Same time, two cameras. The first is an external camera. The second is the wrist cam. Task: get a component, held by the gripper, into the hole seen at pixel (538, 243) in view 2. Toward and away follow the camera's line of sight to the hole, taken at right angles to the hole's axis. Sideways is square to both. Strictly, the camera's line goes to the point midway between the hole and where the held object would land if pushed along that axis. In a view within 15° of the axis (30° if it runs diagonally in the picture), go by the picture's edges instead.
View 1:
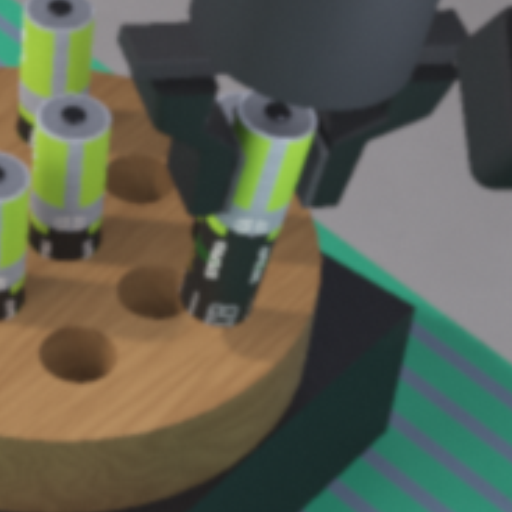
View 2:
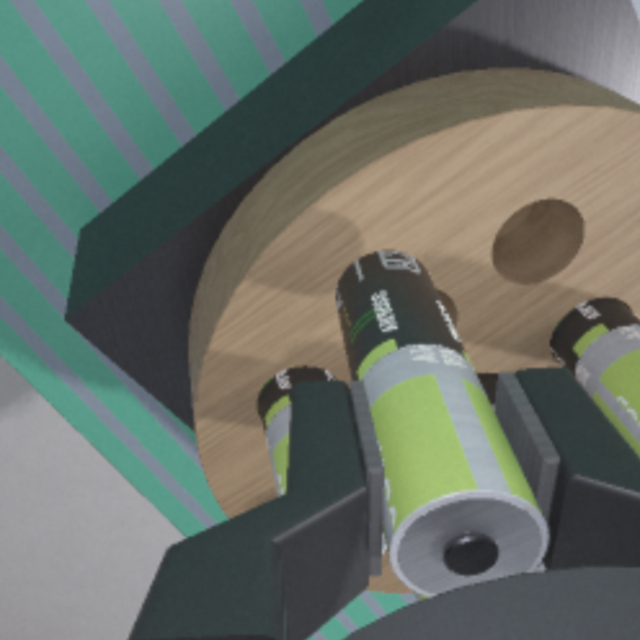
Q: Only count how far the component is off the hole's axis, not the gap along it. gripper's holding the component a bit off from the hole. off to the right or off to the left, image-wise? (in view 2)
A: to the left

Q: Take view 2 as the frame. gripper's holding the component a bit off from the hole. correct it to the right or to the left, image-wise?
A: to the right

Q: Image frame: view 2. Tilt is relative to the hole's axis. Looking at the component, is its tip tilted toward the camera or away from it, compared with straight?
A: away

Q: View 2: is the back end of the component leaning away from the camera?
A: no

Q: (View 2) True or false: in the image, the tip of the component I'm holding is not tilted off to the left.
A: True

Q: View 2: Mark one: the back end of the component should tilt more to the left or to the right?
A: right

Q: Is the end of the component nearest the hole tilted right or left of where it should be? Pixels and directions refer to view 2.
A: right
